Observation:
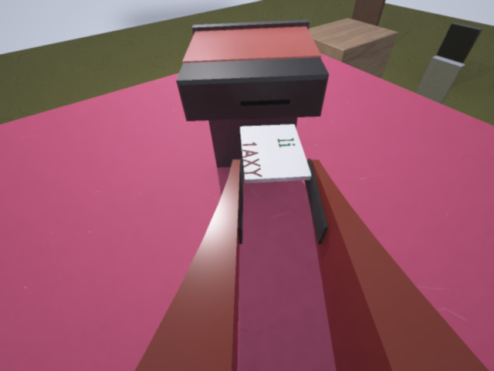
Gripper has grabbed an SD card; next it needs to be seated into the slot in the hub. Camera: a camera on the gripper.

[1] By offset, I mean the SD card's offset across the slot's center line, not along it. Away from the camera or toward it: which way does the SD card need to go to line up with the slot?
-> toward
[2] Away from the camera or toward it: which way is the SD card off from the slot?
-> away
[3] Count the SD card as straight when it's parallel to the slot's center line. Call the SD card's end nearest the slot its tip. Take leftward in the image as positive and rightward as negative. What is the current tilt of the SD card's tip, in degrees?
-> 3.9°
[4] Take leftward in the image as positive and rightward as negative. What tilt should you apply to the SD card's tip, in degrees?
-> -3.9°
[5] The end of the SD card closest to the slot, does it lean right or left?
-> It leans left.
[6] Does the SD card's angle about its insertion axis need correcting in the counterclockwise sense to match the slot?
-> Yes.
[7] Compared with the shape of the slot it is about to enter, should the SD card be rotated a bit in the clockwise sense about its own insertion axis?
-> No
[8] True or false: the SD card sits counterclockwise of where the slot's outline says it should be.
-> False.
